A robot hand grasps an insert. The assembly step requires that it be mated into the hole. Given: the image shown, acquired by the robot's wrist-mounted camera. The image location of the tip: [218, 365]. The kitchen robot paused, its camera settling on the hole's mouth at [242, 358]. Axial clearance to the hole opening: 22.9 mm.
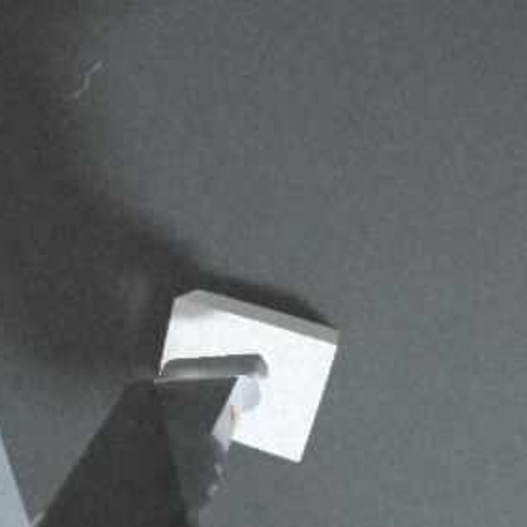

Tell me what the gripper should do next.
Tilt the insert's tail end 3° left and 4° up in the image, pivoting on its tip. Turn it 20° clockwise, as seen from its tail end. Move the insert 2 mm right and 3 mm down in the image. Then slide it straight in.
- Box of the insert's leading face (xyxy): [198, 354, 238, 376]
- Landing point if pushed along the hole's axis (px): [236, 347]
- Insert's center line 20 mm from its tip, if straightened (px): [196, 386]
